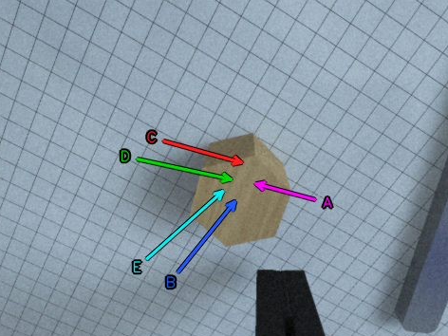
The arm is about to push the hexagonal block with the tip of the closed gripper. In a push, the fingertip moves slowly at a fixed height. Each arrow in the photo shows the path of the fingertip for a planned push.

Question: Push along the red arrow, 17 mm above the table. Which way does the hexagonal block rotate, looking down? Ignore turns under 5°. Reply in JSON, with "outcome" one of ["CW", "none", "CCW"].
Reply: {"outcome": "CW"}
